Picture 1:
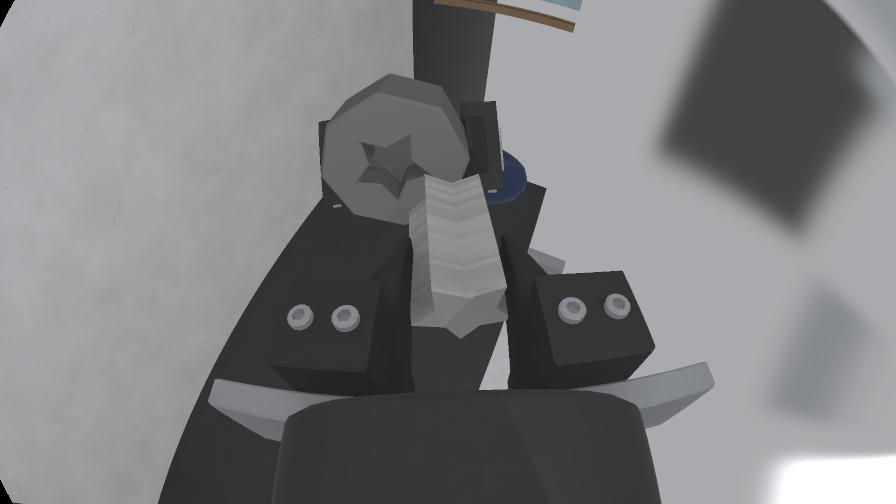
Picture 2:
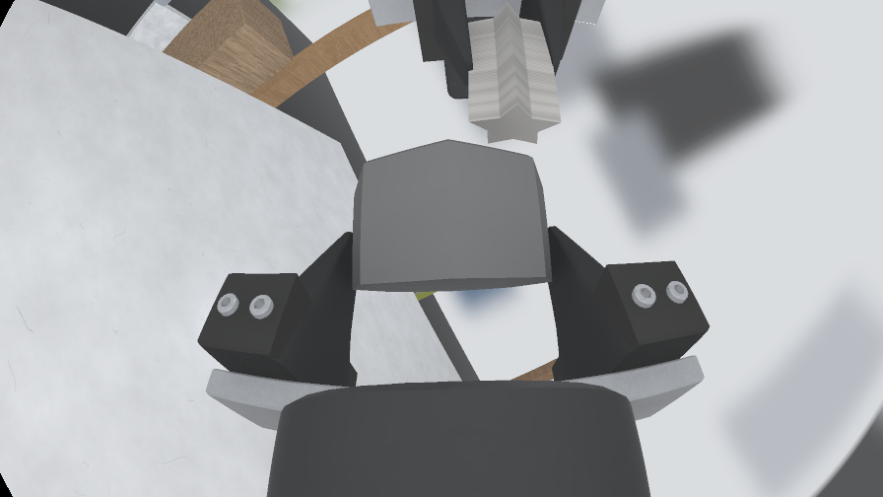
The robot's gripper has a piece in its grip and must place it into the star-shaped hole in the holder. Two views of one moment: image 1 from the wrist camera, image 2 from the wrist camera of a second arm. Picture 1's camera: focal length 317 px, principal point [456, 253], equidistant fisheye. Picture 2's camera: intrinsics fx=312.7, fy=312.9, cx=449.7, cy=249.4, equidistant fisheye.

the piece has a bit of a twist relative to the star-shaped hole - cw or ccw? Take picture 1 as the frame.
cw
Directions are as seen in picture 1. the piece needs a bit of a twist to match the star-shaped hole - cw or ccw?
ccw
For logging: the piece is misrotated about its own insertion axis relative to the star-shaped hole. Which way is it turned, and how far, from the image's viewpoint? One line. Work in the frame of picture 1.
clockwise 8 degrees
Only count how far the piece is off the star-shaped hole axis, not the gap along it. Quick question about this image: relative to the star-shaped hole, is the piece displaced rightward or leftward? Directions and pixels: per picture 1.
It's displaced rightward.
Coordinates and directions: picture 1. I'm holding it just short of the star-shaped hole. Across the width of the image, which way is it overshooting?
To the right.
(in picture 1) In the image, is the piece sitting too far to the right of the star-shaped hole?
Yes
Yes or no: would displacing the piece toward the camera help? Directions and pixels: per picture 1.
Yes
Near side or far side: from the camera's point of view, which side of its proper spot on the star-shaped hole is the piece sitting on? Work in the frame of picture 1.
Far side
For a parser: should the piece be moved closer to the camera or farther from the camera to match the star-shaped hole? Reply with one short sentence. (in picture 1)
It should be moved closer to the camera.
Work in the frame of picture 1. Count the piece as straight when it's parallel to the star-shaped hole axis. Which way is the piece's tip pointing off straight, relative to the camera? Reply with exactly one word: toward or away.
toward
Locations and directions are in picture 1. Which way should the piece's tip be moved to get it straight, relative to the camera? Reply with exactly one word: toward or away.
away
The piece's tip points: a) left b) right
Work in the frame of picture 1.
a
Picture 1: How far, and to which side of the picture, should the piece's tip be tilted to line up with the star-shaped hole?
4° to the right
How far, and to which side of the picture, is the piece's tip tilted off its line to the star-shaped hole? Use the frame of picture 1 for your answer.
4° to the left
